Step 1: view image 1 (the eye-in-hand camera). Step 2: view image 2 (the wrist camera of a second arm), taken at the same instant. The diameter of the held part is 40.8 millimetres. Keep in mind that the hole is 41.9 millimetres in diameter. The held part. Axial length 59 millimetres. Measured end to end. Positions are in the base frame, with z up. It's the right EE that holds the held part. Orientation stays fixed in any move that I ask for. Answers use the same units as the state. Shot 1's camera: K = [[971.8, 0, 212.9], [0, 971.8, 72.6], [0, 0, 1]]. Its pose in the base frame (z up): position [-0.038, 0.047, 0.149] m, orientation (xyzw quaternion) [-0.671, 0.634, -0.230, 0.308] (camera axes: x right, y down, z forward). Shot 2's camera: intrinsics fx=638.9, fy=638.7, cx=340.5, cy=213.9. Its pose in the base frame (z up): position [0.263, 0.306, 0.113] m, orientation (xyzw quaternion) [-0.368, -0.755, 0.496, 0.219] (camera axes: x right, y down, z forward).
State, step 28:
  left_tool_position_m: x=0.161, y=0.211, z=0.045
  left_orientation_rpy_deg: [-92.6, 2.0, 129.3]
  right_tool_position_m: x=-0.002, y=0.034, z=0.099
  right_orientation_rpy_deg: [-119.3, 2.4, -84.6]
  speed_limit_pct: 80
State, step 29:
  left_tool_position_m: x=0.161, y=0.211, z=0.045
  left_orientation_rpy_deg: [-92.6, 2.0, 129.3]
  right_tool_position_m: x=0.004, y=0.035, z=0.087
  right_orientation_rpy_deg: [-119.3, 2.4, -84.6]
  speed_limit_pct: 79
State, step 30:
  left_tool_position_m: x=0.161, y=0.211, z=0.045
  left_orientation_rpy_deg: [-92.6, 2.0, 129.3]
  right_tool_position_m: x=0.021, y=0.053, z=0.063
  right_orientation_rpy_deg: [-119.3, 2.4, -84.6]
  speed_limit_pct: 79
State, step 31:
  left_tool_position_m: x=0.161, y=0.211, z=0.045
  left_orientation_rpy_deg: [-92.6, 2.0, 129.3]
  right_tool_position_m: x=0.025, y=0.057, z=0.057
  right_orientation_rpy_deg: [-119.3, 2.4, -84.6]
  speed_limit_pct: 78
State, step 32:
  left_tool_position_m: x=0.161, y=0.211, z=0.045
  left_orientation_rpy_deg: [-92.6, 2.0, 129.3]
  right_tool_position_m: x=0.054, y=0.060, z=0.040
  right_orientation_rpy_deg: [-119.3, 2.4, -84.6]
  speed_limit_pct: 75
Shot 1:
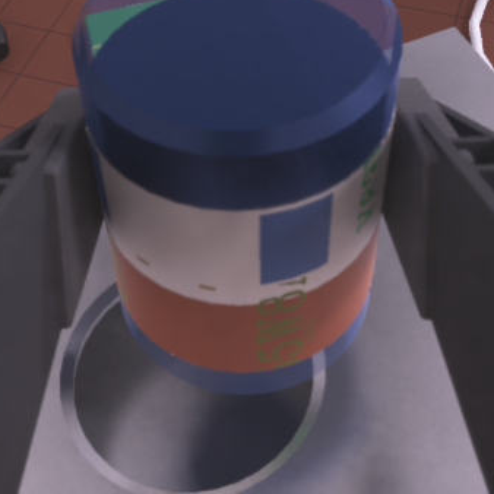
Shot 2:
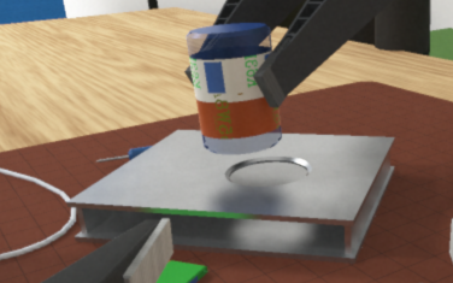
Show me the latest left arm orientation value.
[-92.6, 2.0, 129.3]
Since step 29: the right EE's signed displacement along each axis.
x=0.050, y=0.025, z=-0.047
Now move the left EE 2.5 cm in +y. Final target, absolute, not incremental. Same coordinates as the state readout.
x=0.161, y=0.236, z=0.045
